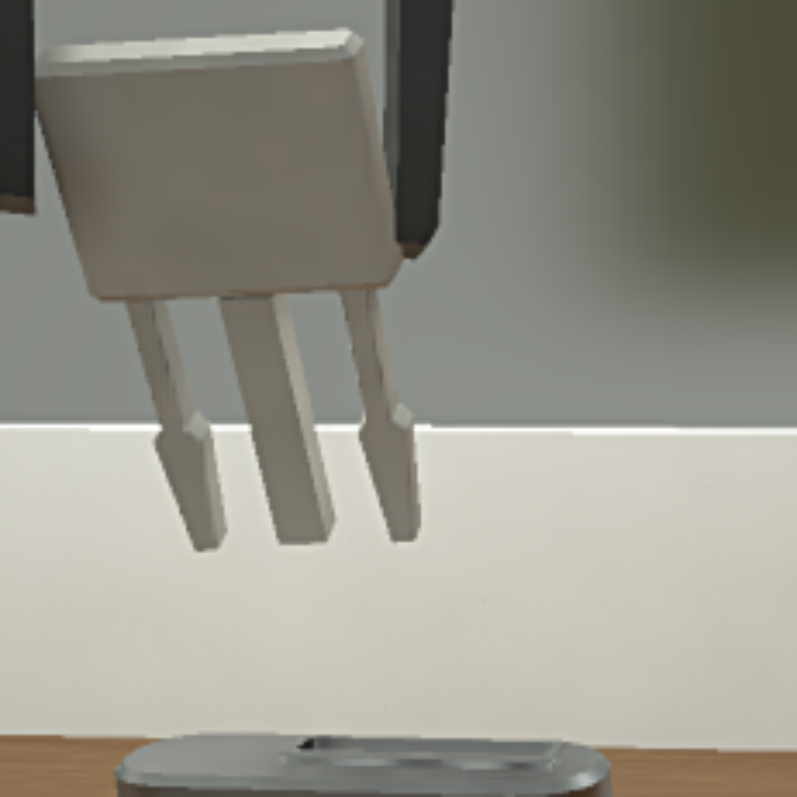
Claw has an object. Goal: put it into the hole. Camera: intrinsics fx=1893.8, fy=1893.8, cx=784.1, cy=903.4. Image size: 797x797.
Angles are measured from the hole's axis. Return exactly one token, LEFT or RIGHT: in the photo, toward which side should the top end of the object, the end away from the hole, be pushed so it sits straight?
RIGHT
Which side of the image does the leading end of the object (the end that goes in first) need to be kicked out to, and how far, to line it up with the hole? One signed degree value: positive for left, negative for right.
7°
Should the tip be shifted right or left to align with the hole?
right
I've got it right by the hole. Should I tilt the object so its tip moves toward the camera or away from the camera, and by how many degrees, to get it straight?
Tip toward the camera, 18°
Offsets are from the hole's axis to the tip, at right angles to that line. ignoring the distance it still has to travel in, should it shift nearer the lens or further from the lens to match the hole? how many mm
nearer the lens, 9.7 mm
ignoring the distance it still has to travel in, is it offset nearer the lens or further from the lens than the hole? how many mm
further from the lens, 9.7 mm
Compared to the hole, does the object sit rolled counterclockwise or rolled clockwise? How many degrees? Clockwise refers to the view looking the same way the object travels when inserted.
counterclockwise, 5°
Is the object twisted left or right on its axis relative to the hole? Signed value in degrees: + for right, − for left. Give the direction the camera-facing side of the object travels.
5
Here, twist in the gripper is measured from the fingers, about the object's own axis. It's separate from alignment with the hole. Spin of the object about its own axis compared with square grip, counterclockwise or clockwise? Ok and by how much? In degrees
clockwise, 17°
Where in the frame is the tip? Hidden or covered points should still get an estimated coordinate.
[308, 535]
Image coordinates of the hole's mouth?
[425, 746]
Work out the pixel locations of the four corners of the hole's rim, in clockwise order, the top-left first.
[294, 749], [311, 737], [554, 742], [543, 755]
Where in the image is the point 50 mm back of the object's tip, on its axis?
[200, 78]
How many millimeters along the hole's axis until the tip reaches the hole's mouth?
23.1 mm
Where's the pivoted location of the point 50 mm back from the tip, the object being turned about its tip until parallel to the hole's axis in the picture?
[268, 61]
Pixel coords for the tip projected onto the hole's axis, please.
[412, 545]
